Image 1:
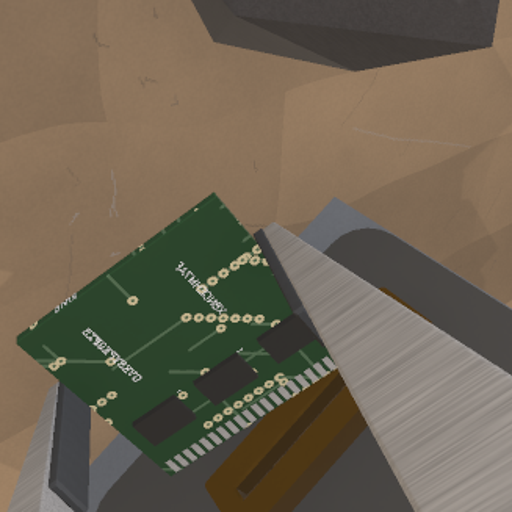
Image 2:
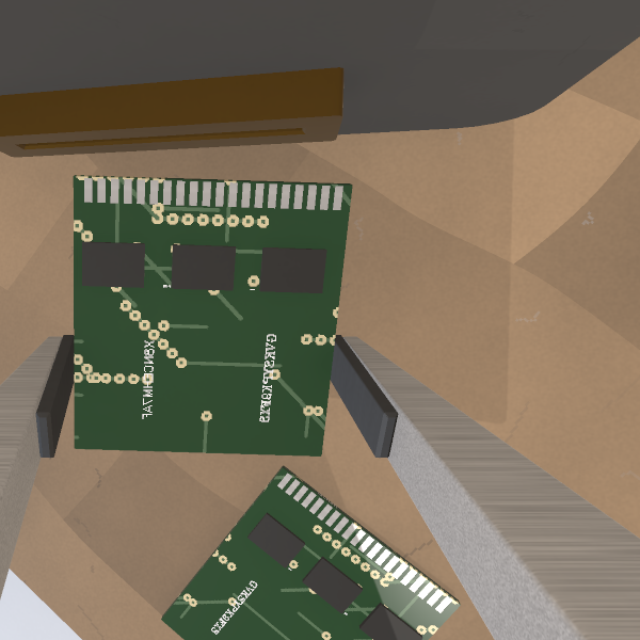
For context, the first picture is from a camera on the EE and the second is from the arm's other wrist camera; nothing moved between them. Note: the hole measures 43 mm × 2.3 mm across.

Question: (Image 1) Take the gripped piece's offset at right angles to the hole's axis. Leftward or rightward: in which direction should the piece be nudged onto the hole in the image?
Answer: Rightward
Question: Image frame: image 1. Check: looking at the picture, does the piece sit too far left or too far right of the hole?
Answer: Too far left
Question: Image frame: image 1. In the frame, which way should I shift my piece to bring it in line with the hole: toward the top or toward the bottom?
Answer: top
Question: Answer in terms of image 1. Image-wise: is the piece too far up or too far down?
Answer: Too far down
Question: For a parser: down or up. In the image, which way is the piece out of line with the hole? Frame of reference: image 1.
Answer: down
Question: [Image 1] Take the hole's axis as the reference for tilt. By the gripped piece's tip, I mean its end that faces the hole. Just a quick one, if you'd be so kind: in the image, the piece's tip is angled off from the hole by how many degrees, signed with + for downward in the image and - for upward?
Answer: +11°
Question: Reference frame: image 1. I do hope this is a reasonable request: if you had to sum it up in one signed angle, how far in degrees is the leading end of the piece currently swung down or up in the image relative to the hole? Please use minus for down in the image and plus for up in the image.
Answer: -11°
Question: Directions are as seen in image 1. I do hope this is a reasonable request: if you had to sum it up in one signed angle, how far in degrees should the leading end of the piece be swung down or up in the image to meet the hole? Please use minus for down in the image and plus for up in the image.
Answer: +11°
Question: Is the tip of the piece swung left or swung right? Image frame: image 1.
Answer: It's swung right.
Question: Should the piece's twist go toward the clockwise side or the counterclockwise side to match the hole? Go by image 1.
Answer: counterclockwise
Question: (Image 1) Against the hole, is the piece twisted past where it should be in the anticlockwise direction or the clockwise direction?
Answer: clockwise
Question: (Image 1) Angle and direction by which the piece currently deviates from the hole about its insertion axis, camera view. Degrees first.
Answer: 14° clockwise
